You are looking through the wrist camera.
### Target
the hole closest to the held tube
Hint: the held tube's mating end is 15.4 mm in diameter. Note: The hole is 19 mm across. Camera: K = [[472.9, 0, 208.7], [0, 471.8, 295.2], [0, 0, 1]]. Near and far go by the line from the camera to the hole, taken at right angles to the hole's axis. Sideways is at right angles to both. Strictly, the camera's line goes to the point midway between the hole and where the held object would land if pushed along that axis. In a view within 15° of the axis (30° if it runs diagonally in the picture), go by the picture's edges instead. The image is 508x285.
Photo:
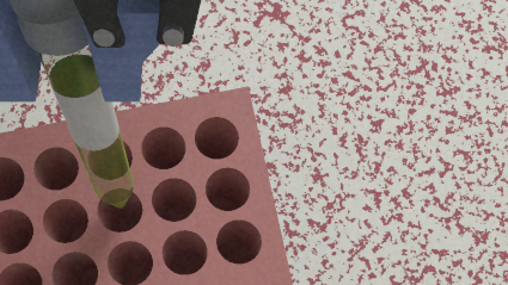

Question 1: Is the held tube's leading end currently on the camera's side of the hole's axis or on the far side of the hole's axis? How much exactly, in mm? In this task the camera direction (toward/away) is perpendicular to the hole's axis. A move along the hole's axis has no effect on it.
2.0 mm to the far side
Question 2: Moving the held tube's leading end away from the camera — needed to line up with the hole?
no
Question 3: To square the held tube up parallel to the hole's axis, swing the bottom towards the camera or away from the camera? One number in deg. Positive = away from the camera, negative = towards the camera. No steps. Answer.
12
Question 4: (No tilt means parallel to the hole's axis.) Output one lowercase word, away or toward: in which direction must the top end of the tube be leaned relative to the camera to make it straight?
toward
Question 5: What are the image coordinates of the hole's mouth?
(120,210)
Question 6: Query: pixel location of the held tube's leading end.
(120,204)
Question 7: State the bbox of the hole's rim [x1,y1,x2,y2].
[97, 188, 142, 232]
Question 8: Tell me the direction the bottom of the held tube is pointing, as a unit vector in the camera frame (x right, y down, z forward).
[0.00, 0.33, 0.94]
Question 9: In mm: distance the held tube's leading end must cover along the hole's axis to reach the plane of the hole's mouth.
0.6 mm
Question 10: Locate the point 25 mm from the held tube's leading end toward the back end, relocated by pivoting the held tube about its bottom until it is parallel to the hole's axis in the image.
(108,184)
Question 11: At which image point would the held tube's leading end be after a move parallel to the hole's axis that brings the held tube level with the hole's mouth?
(120,204)
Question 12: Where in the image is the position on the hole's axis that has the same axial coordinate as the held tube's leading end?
(119,209)
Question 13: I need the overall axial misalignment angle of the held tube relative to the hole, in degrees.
13
